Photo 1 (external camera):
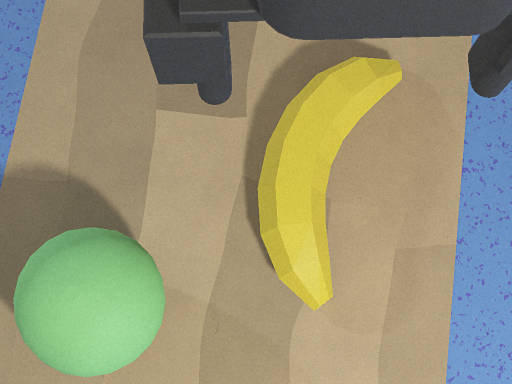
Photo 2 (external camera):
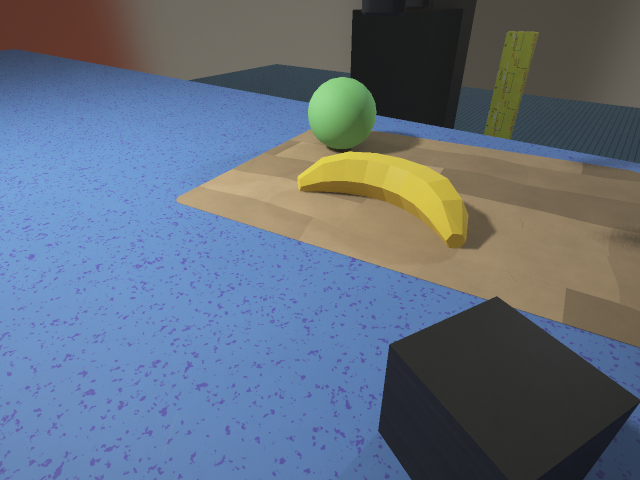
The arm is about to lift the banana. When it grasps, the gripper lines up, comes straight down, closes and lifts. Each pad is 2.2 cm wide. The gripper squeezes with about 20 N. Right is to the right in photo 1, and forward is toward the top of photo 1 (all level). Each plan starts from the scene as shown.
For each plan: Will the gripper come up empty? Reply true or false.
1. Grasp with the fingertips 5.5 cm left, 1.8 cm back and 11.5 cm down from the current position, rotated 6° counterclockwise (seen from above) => true
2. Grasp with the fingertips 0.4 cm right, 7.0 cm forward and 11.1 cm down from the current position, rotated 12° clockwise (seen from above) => true
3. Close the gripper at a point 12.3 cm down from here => false
